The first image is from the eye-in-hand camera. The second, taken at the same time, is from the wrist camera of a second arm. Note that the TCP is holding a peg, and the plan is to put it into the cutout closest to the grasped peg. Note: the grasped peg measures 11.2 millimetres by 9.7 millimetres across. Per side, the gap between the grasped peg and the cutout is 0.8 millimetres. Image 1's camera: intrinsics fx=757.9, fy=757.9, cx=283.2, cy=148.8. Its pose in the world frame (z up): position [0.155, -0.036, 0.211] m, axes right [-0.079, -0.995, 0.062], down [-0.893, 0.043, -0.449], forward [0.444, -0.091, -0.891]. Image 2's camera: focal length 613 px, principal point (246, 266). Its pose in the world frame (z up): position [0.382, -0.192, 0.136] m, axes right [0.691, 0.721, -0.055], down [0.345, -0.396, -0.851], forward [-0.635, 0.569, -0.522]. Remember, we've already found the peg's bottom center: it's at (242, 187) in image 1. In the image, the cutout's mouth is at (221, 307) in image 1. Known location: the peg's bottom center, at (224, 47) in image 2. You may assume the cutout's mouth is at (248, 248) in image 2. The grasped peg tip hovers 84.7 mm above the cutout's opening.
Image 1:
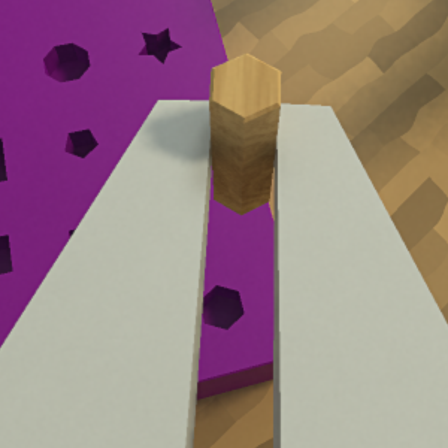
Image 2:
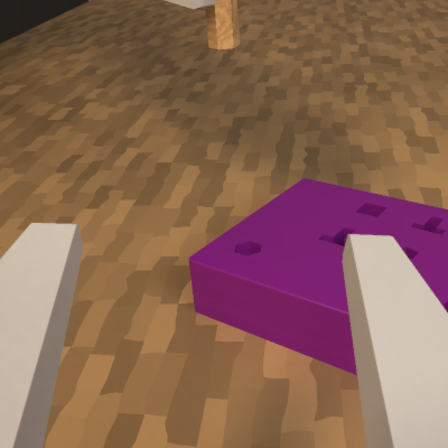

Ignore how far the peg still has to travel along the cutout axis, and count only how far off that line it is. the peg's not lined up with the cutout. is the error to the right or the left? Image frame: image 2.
to the left

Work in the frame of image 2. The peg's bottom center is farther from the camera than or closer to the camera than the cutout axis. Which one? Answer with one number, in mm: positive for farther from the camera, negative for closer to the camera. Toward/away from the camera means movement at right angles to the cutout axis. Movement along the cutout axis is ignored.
-2

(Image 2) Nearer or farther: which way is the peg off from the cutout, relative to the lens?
Nearer

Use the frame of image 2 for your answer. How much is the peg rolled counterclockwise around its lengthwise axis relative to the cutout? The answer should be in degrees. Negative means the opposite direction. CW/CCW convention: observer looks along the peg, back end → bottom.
-16

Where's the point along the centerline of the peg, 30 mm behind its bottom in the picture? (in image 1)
(245, 101)

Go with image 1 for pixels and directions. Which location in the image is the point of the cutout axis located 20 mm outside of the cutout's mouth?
(221, 286)

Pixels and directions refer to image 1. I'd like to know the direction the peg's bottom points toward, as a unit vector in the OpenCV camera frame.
[-0.06, 0.45, 0.89]

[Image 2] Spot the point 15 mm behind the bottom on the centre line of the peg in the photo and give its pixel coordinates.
(221, 2)

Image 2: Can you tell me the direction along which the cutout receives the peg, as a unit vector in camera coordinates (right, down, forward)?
[0.06, 0.85, 0.52]

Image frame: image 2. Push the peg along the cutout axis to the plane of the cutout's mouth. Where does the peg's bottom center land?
(238, 251)

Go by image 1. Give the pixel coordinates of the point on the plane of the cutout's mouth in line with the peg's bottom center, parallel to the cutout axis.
(238, 311)
